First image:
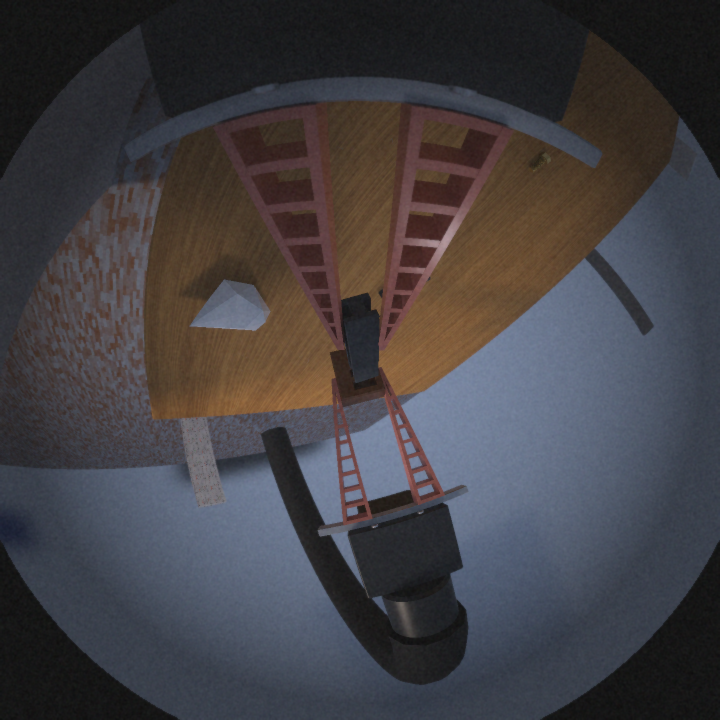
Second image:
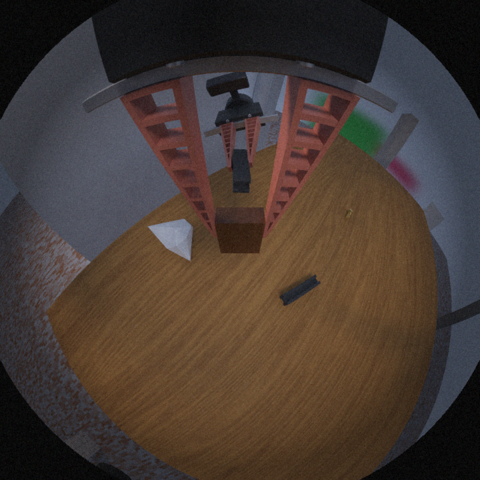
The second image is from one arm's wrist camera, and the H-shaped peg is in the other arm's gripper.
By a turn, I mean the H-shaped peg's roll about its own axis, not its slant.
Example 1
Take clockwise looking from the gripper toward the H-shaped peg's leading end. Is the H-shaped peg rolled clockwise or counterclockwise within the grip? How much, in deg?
19° counterclockwise
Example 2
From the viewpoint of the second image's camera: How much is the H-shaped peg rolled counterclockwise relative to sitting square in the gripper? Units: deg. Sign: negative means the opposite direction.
-19
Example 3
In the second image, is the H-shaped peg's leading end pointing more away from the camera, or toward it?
toward
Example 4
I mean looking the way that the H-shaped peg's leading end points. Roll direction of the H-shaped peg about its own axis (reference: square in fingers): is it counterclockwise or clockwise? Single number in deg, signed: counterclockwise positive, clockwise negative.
19
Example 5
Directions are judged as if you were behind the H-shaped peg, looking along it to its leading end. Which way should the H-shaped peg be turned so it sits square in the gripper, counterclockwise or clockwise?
clockwise
